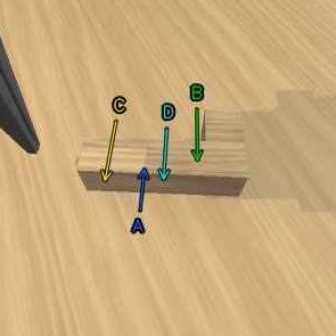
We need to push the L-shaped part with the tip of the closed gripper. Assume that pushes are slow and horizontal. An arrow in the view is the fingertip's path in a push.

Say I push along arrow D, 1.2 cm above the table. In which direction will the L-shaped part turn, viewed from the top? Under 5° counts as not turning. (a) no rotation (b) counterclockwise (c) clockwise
b
